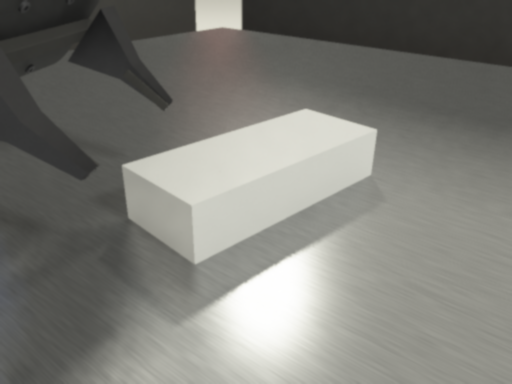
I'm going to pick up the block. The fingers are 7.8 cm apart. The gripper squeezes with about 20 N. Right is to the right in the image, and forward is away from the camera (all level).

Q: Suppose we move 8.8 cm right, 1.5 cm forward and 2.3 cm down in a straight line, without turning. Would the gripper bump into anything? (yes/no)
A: yes
